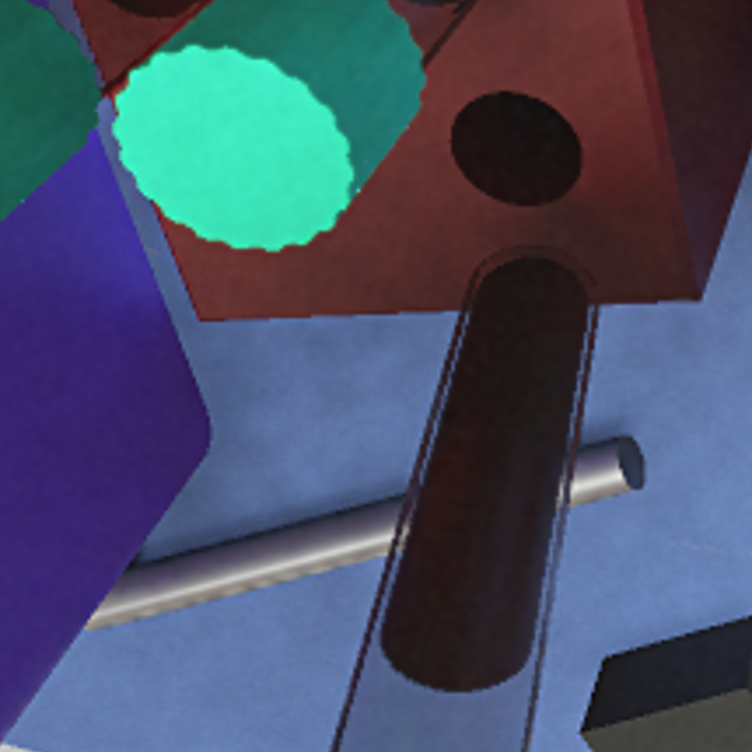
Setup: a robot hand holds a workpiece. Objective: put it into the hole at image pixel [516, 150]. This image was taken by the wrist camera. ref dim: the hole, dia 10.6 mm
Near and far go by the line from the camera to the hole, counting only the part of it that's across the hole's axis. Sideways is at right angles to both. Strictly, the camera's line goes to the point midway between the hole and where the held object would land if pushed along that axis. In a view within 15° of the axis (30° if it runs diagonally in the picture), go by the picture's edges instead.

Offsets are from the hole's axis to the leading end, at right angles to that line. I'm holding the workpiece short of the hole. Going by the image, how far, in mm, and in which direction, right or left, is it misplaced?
7 mm, right
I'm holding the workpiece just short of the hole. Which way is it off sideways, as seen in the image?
Right.
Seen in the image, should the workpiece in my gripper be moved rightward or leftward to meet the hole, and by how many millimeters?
Leftward, 7 mm
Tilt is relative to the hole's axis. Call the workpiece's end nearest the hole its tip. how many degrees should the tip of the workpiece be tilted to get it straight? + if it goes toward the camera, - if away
+5°
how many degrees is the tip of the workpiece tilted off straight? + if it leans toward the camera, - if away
-5°
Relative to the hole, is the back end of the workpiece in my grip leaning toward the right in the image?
Yes
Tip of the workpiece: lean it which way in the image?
Right
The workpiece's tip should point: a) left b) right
b
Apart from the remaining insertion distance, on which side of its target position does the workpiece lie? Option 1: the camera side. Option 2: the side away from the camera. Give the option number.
2
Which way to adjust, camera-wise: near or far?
Near.
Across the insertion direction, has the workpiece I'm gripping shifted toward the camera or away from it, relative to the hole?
It has shifted away from the camera.
